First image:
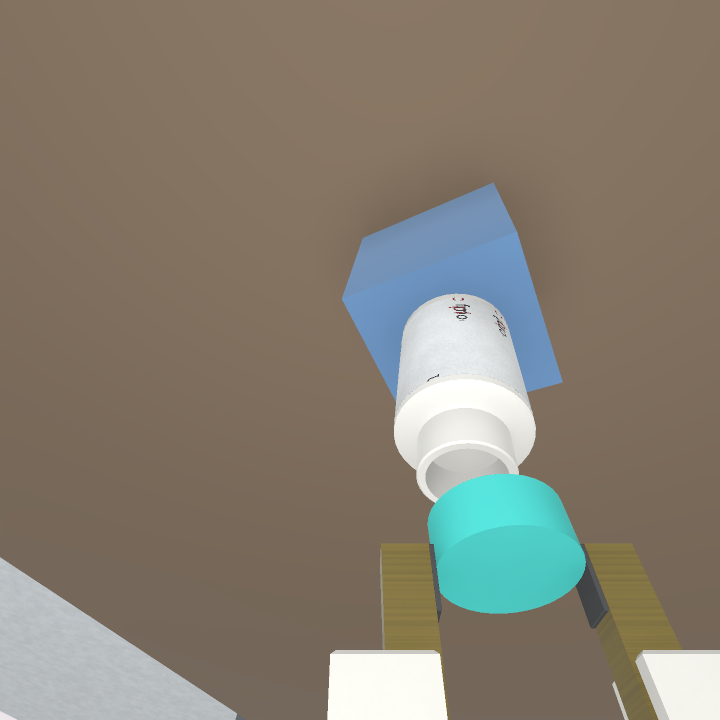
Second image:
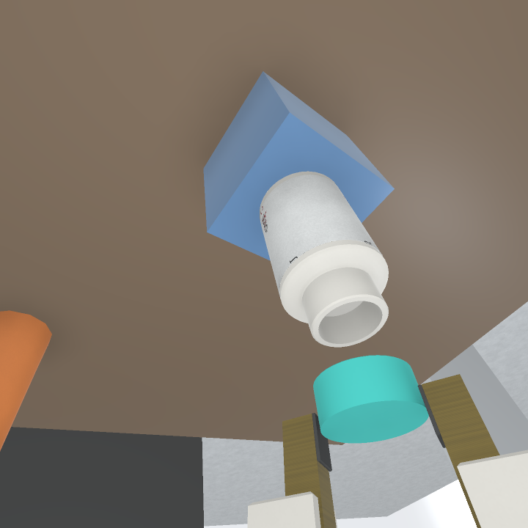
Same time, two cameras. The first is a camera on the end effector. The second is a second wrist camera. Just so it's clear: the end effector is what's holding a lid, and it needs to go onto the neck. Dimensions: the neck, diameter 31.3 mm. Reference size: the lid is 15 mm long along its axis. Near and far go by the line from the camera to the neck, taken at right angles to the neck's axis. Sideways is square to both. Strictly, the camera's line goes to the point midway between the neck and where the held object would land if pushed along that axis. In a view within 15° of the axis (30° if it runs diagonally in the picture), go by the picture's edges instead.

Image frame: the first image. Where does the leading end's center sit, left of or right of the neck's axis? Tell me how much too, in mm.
Right, 6.3 mm
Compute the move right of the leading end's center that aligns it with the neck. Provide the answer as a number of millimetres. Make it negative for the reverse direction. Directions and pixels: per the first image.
-6.3
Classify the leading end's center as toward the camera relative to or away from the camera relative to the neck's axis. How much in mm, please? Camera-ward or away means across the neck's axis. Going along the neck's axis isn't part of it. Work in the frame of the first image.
Toward, 5.2 mm
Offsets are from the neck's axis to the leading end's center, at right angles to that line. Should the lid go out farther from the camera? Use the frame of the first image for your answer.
Yes
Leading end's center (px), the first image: (494, 520)
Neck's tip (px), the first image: (467, 479)
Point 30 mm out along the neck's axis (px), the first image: (474, 567)
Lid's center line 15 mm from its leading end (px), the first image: (508, 571)
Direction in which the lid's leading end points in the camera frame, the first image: [0.01, -0.54, 0.84]
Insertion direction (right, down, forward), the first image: [0.12, -0.55, 0.83]
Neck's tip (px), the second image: (350, 323)
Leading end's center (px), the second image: (361, 380)
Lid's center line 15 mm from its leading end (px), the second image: (373, 423)
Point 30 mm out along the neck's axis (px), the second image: (381, 395)
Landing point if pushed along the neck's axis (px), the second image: (344, 336)
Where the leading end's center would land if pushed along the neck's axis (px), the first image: (486, 465)
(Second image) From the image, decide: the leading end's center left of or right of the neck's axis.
Left
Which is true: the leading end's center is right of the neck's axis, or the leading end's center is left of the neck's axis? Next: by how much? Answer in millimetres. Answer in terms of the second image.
Left, 4.3 mm
